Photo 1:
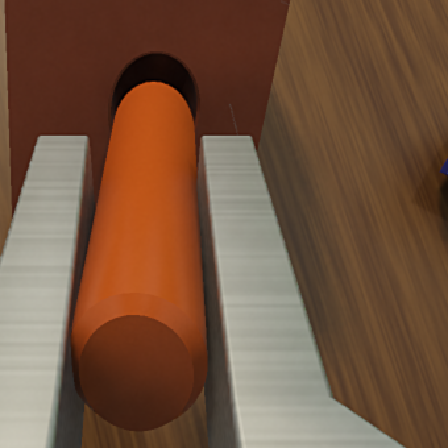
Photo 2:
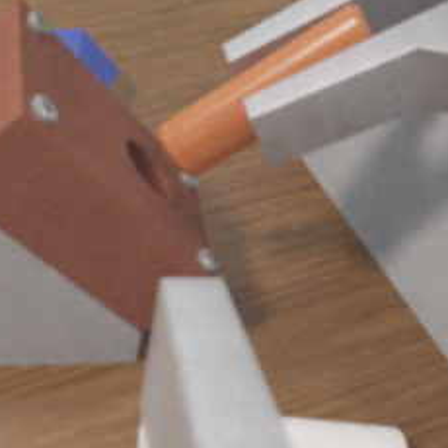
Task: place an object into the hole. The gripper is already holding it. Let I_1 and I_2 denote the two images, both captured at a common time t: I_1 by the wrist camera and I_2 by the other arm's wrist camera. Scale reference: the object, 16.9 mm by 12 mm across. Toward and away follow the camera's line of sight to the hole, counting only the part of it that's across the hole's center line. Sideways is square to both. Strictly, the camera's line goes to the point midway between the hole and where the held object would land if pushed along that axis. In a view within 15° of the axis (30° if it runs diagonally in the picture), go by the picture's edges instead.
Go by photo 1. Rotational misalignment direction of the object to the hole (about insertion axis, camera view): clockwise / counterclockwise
counterclockwise
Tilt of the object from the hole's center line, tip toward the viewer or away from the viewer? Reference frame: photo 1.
toward
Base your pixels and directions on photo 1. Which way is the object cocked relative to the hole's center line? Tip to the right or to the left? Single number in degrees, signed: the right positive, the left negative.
2
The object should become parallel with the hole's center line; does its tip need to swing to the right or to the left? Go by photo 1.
left
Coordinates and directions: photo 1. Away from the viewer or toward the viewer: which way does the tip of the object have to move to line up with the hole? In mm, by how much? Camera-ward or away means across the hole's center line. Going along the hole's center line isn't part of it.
toward, 0.4 mm
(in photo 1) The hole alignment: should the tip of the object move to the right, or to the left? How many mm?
0.0 mm
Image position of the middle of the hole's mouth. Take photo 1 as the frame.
[153, 111]
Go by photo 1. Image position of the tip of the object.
[153, 132]
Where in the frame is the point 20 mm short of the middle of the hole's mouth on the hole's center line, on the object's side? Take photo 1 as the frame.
[154, 172]
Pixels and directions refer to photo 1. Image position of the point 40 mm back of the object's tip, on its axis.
[139, 328]
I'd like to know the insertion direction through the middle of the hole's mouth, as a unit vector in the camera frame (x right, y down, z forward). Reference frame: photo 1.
[0.01, -0.54, 0.84]
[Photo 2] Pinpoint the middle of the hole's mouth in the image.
[149, 169]
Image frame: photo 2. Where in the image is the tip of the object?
[174, 154]
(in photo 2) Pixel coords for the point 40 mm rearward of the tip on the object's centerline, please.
[343, 52]
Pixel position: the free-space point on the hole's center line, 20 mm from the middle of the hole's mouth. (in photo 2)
[222, 120]
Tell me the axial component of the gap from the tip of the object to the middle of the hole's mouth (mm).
7.0 mm
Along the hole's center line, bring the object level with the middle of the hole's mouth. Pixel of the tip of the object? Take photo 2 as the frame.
[150, 170]
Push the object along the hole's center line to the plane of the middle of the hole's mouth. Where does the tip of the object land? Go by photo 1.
[153, 114]
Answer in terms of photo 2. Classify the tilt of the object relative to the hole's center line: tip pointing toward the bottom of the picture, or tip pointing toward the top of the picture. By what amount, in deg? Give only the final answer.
up, 3 degrees
